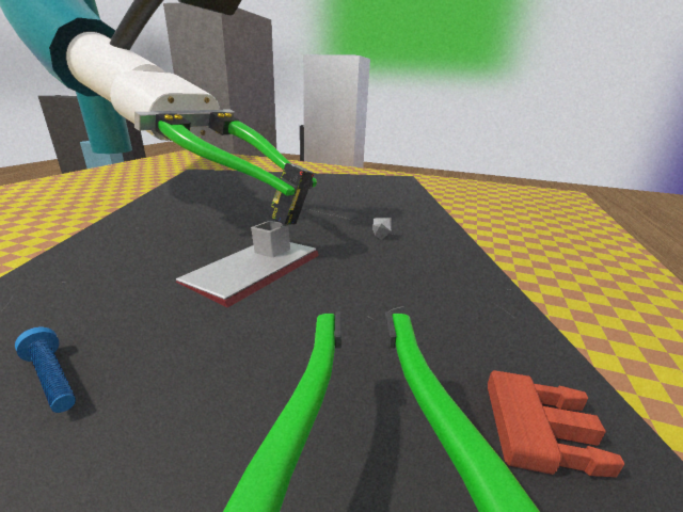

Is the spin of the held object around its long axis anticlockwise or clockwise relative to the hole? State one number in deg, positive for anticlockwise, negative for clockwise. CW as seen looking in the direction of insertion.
+5
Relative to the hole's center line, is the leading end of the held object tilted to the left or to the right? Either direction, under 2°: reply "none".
left
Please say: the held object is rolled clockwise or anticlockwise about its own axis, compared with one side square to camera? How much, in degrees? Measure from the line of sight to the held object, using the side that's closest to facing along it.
clockwise, 33°
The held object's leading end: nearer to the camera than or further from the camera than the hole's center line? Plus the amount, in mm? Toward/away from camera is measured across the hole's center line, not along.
Hard to tell from this view: probably between 11.0 mm nearer and 1.0 mm further. A closer look or another angle would help.
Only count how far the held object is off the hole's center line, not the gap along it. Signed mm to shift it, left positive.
9.5 mm
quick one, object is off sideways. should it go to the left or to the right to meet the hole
to the left
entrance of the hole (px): (269, 225)
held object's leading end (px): (282, 220)
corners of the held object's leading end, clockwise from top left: (268, 216), (280, 216), (294, 224), (283, 224)
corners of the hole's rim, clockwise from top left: (253, 227), (269, 221), (285, 224), (270, 230)
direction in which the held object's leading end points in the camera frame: [-0.37, 0.89, 0.29]
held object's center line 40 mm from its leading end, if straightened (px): (276, 166)
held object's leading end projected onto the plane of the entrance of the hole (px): (282, 225)
